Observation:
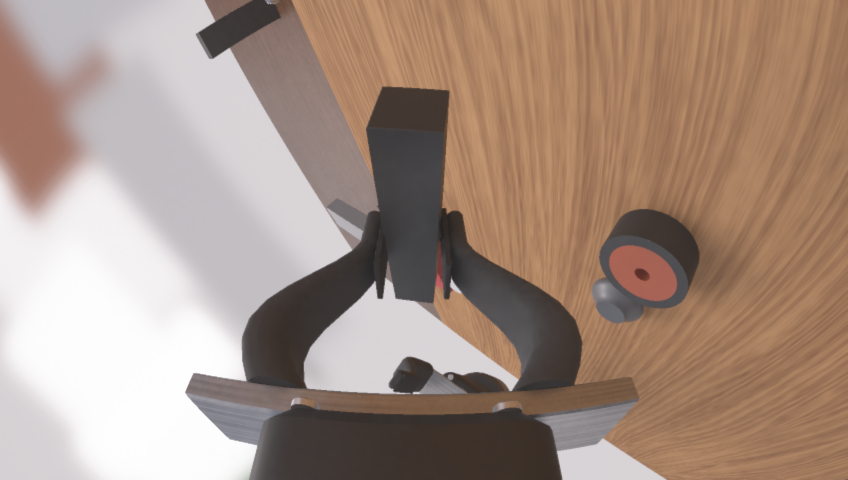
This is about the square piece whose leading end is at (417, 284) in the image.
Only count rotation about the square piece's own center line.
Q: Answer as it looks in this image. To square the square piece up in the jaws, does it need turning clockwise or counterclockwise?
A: counterclockwise

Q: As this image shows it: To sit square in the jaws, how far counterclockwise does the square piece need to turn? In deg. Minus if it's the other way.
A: 7

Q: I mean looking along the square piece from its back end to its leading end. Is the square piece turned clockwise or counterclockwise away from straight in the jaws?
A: clockwise
